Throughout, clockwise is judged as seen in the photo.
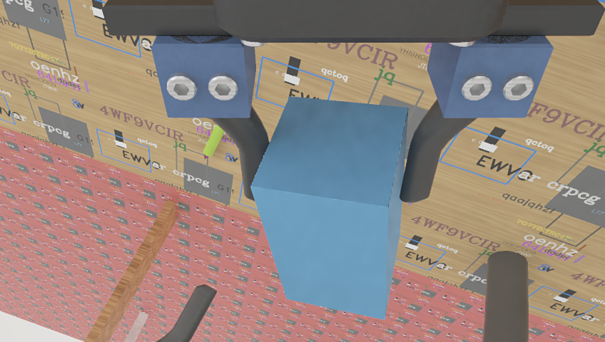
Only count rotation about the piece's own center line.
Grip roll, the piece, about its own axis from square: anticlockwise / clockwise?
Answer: Clockwise
